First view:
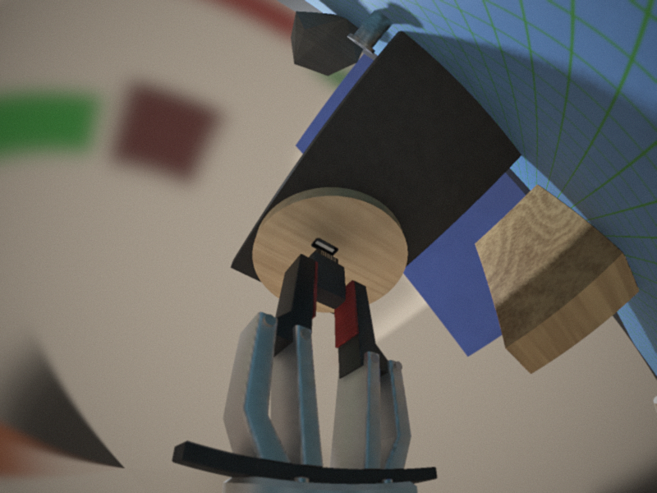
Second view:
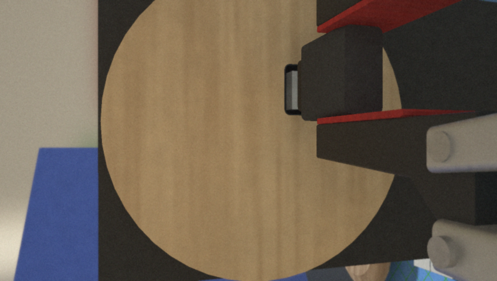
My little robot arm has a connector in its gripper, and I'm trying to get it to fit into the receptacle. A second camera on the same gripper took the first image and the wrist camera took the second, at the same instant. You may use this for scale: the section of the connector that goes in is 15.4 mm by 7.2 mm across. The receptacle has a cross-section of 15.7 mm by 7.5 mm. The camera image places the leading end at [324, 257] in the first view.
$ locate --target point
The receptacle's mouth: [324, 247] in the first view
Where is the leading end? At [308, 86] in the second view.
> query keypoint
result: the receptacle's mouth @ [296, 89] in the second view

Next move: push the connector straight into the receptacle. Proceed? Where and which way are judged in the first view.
Yes. It's lined up and straight, so slide it straight in.
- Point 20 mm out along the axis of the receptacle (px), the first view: [324, 270]
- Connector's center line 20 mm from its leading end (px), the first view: [324, 282]
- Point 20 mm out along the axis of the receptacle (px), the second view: [324, 81]
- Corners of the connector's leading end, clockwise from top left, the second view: [297, 60], [319, 61], [319, 112], [297, 111]
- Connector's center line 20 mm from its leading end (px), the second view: [341, 76]
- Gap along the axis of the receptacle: 9.1 mm
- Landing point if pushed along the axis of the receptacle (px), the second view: [296, 89]
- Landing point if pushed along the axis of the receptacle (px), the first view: [324, 247]
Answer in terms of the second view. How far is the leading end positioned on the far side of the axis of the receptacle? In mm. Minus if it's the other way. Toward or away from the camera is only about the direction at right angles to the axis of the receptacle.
0.0
